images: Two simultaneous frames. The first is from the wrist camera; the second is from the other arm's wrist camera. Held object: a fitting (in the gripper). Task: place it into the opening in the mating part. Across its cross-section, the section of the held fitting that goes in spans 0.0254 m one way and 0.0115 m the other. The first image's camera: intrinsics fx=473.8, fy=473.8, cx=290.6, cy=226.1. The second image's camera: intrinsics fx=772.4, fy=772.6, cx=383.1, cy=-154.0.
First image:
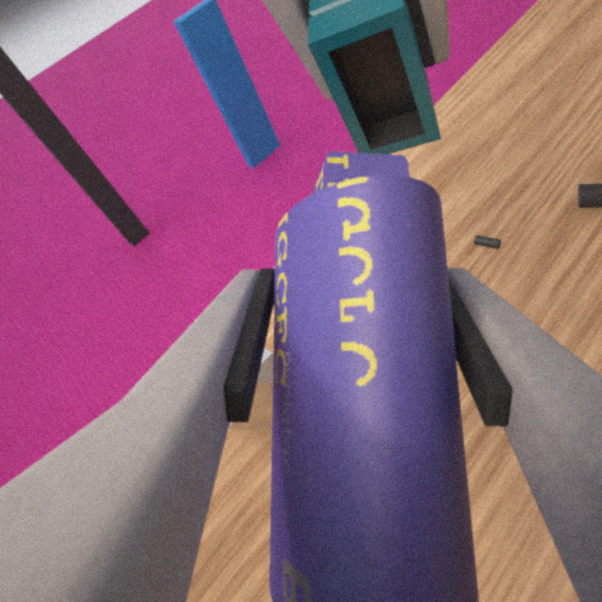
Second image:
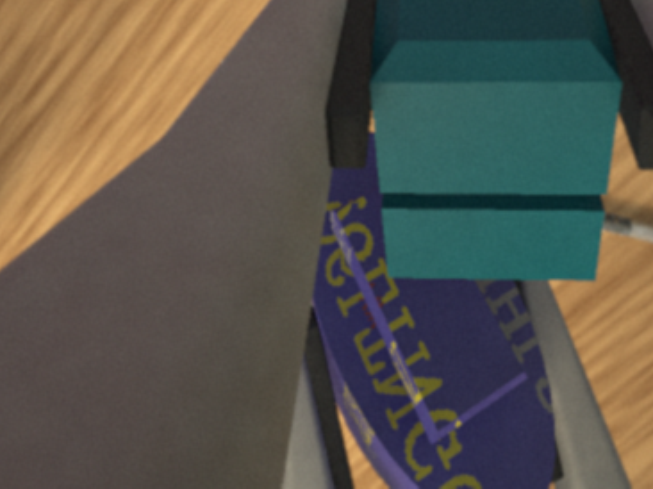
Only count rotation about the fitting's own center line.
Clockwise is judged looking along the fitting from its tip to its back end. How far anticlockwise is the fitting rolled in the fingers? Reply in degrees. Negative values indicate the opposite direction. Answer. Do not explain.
10
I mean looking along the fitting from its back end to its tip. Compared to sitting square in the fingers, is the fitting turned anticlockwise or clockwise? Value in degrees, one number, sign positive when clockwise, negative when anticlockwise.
10
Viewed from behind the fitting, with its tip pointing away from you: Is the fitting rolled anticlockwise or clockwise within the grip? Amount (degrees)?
Clockwise, 10°
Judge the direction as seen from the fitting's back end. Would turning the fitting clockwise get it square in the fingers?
No
